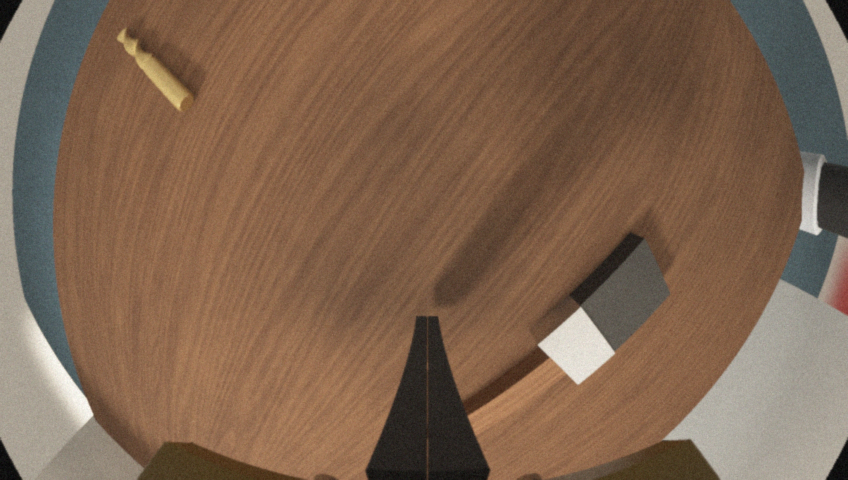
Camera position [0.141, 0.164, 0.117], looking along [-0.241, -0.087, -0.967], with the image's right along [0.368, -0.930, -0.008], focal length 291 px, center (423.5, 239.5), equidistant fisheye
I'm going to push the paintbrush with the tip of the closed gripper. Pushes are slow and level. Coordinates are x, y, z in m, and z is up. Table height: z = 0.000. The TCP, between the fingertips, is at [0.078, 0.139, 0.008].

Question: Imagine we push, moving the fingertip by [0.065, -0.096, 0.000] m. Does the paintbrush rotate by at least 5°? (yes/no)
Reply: yes
